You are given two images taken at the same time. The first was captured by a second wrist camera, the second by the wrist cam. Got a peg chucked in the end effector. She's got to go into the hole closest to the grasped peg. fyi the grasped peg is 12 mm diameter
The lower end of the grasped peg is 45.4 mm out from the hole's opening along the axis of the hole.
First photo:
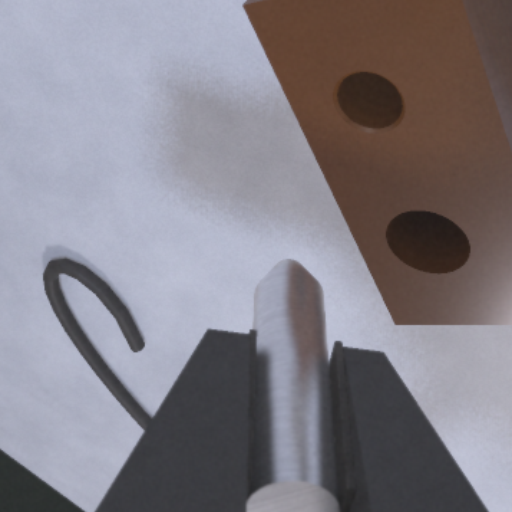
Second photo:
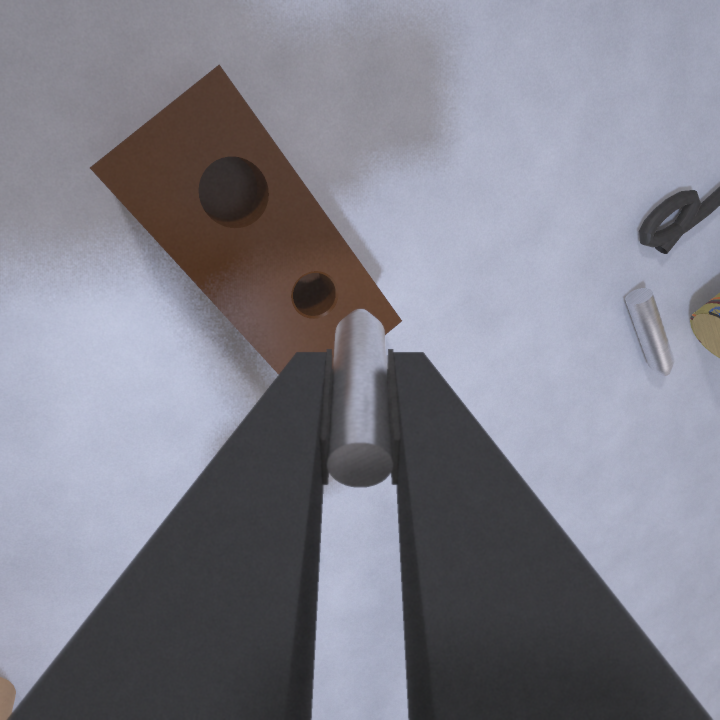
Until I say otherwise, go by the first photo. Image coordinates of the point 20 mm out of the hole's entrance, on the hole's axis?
(339, 161)
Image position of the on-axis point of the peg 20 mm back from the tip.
(289, 349)
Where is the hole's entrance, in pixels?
(368, 103)
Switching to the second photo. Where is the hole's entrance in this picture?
(315, 295)
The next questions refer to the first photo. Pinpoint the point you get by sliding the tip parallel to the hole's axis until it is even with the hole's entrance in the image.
(362, 123)
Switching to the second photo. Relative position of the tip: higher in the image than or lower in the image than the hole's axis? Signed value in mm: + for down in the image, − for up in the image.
-5.8
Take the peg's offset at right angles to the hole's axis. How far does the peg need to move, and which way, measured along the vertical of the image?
5.8 mm toward the bottom
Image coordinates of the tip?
(360, 318)
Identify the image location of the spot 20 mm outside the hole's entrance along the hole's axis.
(332, 312)
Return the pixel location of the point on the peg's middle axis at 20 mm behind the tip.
(360, 366)
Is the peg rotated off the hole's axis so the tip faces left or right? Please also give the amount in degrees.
Right, 18 deg
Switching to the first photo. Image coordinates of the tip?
(288, 271)
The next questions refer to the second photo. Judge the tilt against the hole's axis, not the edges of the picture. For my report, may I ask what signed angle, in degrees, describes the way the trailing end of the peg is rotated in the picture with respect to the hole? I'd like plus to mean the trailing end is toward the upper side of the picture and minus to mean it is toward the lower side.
-15°
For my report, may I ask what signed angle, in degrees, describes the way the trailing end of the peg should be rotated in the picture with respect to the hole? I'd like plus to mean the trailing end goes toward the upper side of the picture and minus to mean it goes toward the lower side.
+15°
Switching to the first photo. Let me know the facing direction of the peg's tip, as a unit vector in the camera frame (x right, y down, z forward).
[0.00, -0.50, 0.86]
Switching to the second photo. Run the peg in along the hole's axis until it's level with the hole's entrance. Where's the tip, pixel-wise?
(314, 277)
